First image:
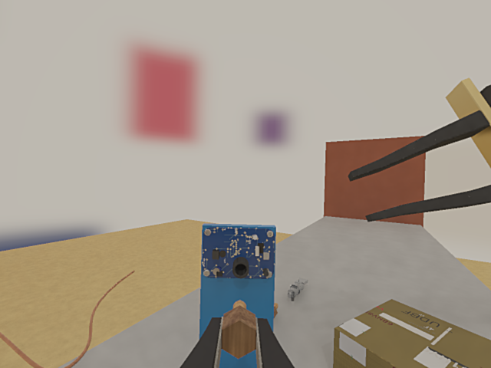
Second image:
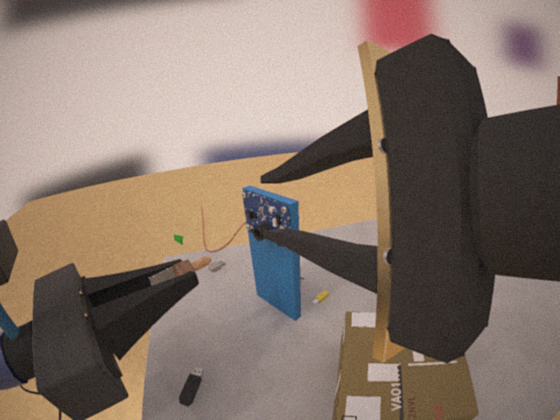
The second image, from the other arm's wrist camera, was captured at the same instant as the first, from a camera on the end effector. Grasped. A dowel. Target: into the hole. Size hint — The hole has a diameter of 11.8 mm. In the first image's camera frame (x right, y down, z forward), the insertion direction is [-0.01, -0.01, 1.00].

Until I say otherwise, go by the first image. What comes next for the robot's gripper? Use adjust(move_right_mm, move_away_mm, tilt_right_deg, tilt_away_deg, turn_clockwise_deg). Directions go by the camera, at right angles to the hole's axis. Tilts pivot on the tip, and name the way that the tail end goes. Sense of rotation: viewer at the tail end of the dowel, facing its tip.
adjust(0.0, 0.0, 0, 0, 0)
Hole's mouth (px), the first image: (240,270)
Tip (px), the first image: (239,303)
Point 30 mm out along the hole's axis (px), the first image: (240,283)
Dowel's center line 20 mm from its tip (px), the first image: (239,319)
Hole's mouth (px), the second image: (257,234)
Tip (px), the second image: (210,258)
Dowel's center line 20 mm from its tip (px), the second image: (194,267)
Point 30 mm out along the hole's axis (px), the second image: (235,245)
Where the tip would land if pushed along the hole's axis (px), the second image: (257,234)
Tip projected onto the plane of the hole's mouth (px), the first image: (240,270)
